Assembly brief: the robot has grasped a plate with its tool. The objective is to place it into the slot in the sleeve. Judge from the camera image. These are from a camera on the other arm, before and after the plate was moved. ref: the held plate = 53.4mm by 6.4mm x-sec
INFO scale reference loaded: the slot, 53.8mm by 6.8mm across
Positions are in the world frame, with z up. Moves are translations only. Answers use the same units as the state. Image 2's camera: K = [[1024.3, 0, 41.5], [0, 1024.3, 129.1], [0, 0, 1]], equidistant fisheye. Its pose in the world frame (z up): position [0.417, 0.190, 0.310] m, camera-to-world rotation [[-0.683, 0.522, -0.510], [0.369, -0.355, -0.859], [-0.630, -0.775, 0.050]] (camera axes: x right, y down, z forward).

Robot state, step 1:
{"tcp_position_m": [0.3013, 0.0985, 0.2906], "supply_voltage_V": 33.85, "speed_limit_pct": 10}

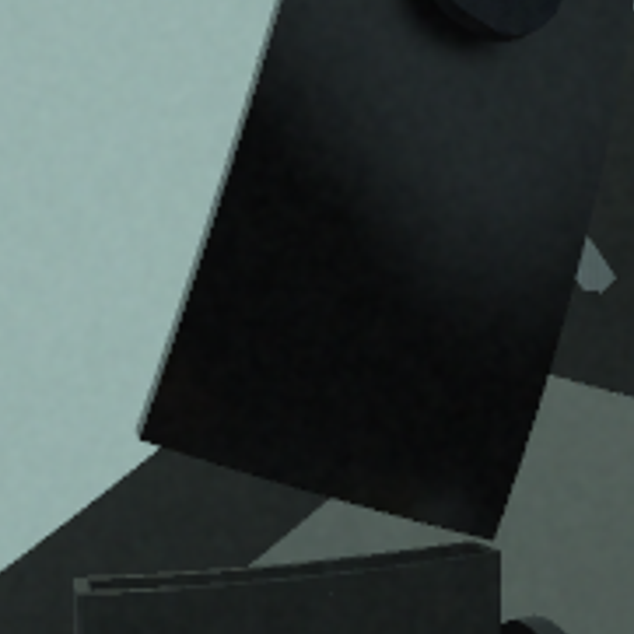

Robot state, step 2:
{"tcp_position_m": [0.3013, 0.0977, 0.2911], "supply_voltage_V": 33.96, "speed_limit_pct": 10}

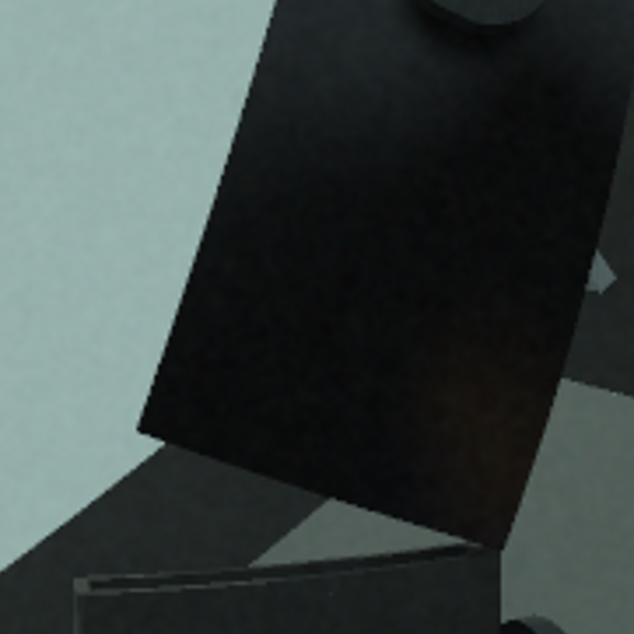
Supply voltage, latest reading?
33.96 V
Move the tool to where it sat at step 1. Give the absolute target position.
[0.3013, 0.0985, 0.2906]
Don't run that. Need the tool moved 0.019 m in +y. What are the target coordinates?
[0.3013, 0.1167, 0.2911]
